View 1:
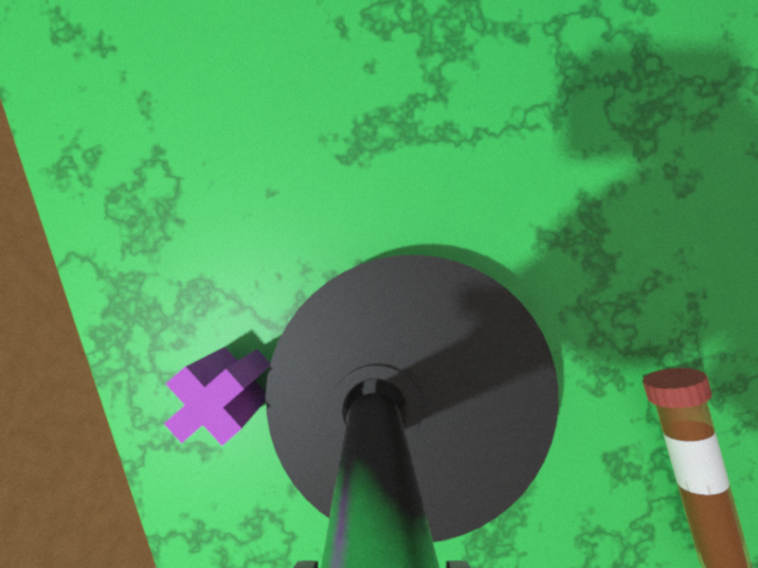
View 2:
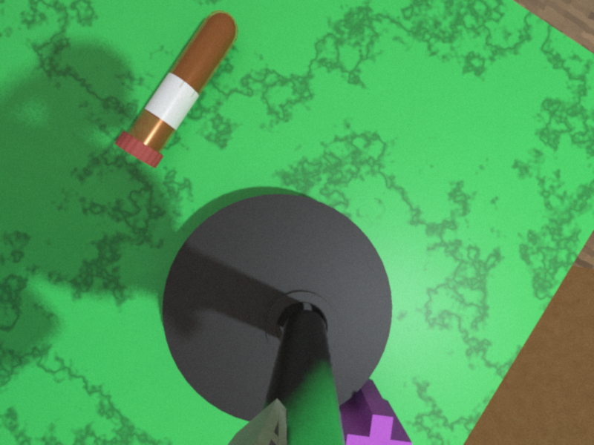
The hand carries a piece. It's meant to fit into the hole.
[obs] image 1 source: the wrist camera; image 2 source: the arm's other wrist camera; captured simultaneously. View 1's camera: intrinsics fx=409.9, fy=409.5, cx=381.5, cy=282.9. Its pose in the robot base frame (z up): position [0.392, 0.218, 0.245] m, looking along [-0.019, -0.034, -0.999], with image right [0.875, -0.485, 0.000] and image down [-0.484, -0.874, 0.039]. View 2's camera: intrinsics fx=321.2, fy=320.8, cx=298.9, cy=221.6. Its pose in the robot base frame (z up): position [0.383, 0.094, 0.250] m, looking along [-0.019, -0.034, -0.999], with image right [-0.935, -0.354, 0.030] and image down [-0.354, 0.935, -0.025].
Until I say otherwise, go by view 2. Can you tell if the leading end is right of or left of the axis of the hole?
right

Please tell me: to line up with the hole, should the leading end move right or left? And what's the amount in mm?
left, 1.7 mm

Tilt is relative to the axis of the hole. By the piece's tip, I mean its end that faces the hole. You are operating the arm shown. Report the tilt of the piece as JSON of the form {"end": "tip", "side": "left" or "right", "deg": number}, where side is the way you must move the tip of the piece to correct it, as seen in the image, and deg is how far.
{"end": "tip", "side": "left", "deg": 3.6}

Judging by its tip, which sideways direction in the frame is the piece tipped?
Right
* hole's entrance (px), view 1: (375, 411)
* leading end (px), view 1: (373, 420)
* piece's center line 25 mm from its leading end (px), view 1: (374, 438)
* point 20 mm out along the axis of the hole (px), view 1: (374, 425)
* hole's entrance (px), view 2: (301, 327)
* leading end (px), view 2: (304, 330)
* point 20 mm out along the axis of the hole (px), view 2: (303, 337)
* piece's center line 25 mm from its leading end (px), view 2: (304, 345)
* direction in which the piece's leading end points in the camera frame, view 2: [0.03, 0.02, 1.00]
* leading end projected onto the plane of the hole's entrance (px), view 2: (304, 326)
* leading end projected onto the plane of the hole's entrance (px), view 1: (374, 414)

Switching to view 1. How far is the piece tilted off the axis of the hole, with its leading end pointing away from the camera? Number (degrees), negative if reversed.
+3.2

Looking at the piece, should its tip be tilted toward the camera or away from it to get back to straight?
toward

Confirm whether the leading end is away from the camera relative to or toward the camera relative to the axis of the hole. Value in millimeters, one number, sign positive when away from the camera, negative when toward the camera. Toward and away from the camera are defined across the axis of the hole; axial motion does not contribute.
+1.7

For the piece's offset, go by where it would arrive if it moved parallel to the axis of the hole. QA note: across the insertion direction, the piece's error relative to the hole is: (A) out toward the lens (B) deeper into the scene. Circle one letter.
B
